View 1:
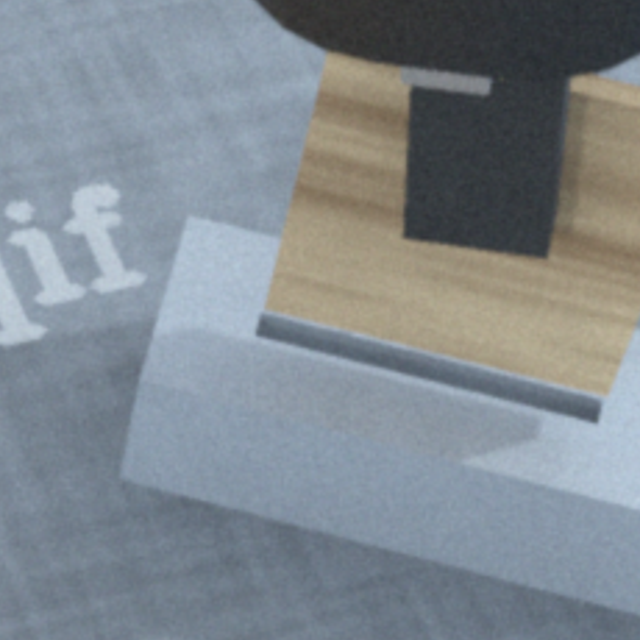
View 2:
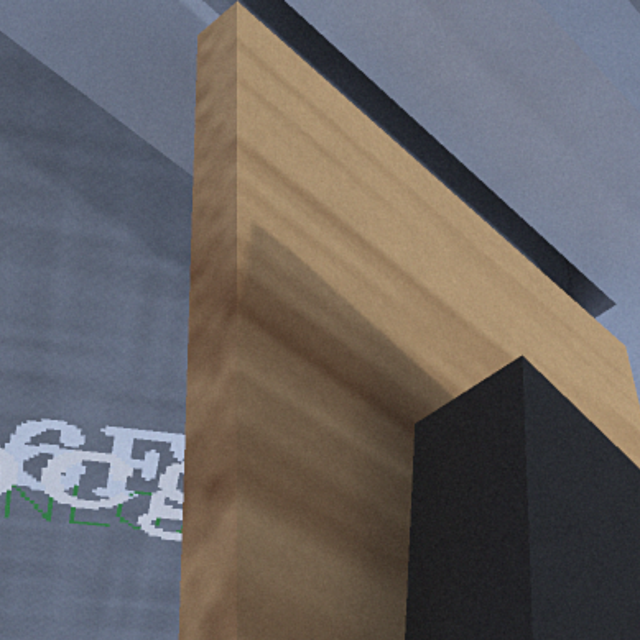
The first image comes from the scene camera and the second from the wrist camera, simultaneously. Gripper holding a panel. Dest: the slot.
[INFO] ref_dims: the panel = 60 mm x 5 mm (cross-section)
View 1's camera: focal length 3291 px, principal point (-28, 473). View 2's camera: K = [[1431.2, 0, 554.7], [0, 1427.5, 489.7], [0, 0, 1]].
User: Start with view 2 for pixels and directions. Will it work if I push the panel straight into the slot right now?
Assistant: Yes. It's lined up and straight, so push it straight in.
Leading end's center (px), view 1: (437, 342)
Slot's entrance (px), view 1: (428, 367)
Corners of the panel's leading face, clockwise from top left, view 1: (269, 288), (611, 375), (607, 398), (263, 310)
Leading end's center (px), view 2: (439, 209)
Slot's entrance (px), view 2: (431, 168)
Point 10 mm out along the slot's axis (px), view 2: (439, 230)
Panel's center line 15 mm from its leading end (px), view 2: (453, 311)
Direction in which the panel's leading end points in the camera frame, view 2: [-0.14, -0.77, 0.62]
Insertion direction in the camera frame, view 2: [-0.14, -0.77, 0.62]
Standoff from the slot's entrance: 6.8 mm
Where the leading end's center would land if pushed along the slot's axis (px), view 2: (433, 168)
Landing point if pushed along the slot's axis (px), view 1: (429, 367)
